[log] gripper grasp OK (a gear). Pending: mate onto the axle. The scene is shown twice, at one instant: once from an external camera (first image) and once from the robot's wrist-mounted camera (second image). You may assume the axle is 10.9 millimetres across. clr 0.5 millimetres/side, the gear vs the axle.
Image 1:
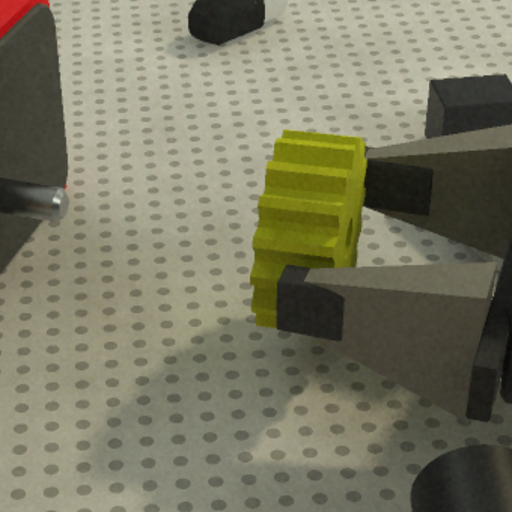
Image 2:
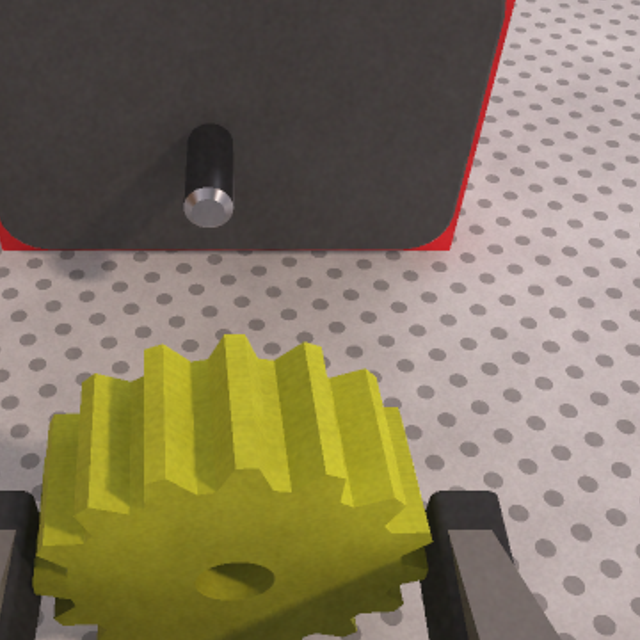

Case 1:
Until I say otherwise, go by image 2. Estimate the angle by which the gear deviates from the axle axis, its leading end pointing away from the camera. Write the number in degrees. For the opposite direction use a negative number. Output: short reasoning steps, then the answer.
Leading end at (225, 457)
20 mm back along its center line: (233, 566)
If it were straight, that would be at (224, 566)
The difference has a component of 0.1 px closer to the camera
At about 3.18 px/mm, that's 0.1 / 3.18 = 0.0 mm
Its back end leans asin(0.0 / 20) = 0° that way
Final answer: 0
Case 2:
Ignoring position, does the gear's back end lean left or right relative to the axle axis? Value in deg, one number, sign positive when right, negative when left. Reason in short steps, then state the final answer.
Leading end at (225, 457)
20 mm back along its center line: (233, 566)
If it were straight, that would be at (224, 566)
The difference has a component of 8.9 px right
At about 6.64 px/mm, that's 8.9 / 6.64 = 1.3 mm
Its back end leans asin(1.3 / 20) = 4° that way, so its leading end points left
Final answer: 4
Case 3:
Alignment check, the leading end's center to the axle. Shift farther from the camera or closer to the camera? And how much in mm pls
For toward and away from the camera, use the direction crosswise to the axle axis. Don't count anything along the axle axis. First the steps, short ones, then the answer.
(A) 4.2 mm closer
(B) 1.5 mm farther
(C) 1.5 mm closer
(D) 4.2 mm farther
Image 2: leading end at (225, 457), axle at (208, 213)
Image 1: leading end at (273, 229), axle at (64, 205)
Let g be the gap along the axis, d the offset away from image 2's camera, and s the offset to the right in image 2
s ≈ 4.0 mm
In image 2 it looks 39.5 mm out along the axis: 0.61 g + 0.79 d - 0.01 s = 39.5
In image 1 it looks 62.4 mm out along the axis: 0.92 g + 0.21 d + 0.32 s = 62.4
Solving: g = 66.8 mm, d = -1.5 mm
Final answer: B
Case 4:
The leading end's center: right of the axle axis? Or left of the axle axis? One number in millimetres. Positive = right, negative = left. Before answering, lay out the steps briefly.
Leading end at (225, 457), axle at (208, 213)
Gap along the axis ≈ 66.4 mm
Pushed straight on, it lands at (227, 207)
Its miss has a component of 18.5 px right
Scale that way ≈ 4.59 px/mm
Offset = 18.5 / 4.59 = 4.0 mm
Final answer: 4.0
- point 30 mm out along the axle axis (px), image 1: (153, 220)
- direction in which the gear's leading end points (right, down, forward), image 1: [-0.95, -0.15, 0.28]
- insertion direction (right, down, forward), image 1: [-0.93, -0.19, 0.32]
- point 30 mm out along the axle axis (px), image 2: (205, 309)
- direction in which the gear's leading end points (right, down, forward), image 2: [-0.07, -0.77, 0.64]
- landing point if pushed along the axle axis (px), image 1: (69, 195)
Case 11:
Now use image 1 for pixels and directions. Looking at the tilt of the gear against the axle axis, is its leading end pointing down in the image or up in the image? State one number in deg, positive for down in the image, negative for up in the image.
2
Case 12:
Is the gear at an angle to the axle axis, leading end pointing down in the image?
yes
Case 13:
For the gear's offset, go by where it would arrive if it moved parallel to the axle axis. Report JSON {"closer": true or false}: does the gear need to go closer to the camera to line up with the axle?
{"closer": true}
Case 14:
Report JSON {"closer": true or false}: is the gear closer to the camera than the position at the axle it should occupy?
{"closer": false}
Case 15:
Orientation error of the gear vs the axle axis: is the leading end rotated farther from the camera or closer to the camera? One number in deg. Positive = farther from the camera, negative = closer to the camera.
-3
